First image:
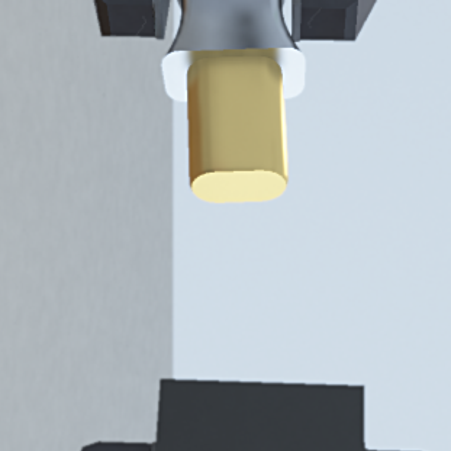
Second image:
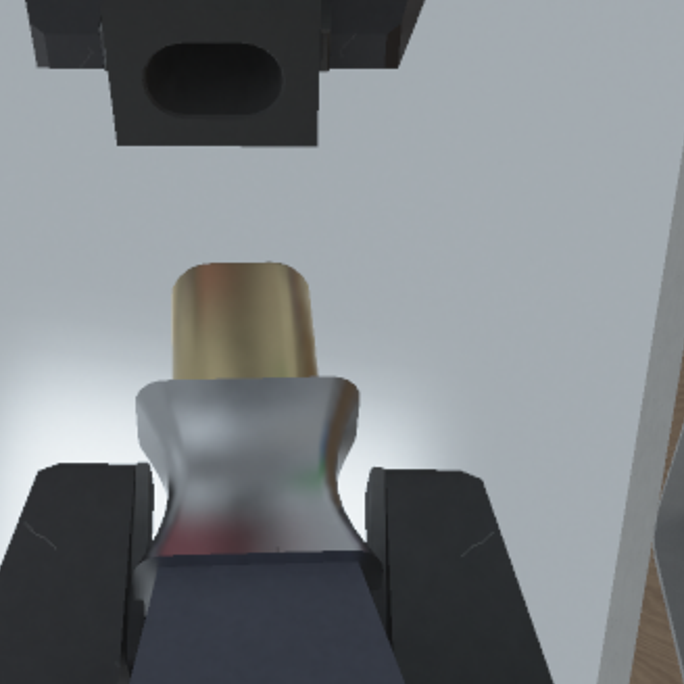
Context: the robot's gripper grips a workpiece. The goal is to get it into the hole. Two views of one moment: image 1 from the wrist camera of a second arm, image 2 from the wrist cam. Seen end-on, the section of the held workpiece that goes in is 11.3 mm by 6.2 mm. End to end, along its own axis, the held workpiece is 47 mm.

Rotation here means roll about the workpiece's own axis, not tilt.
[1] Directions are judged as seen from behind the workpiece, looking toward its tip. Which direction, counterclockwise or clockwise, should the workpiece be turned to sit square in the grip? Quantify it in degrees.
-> 0°
